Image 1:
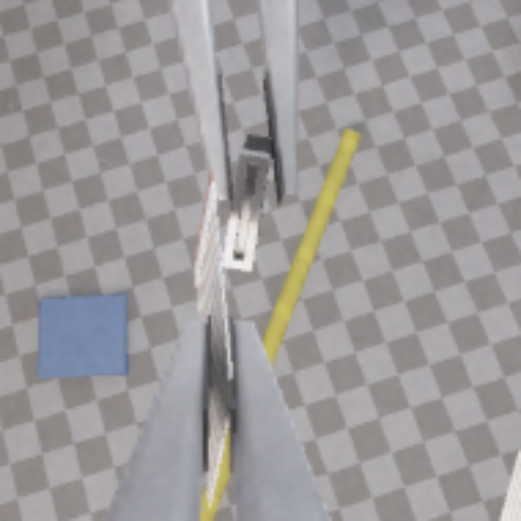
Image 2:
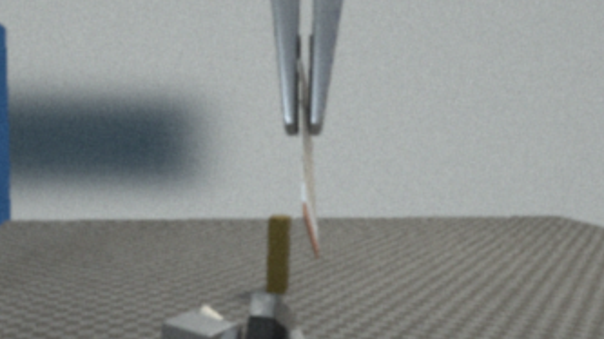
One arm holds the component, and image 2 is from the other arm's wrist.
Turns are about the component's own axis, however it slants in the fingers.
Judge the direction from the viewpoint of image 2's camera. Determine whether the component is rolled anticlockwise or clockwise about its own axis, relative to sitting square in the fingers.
Anticlockwise
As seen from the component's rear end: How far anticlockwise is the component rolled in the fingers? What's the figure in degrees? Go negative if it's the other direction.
-9
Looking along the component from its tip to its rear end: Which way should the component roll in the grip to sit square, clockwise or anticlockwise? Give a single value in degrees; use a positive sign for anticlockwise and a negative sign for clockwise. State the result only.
-9
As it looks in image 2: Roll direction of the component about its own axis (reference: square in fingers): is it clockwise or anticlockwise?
Anticlockwise
